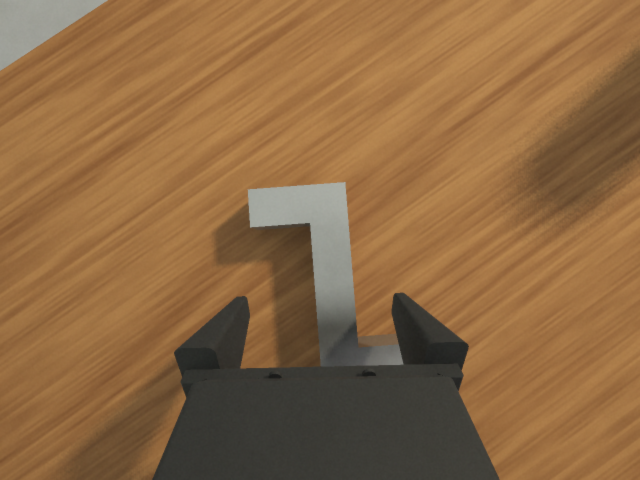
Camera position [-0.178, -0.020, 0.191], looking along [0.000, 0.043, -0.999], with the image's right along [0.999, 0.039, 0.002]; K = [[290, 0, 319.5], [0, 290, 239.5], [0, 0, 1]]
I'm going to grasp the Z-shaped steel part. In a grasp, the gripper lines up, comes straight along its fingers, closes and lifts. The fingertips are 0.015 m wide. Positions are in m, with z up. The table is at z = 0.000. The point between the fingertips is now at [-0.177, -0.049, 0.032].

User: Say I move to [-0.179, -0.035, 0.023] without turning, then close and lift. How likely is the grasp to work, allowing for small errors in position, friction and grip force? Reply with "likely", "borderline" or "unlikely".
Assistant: borderline
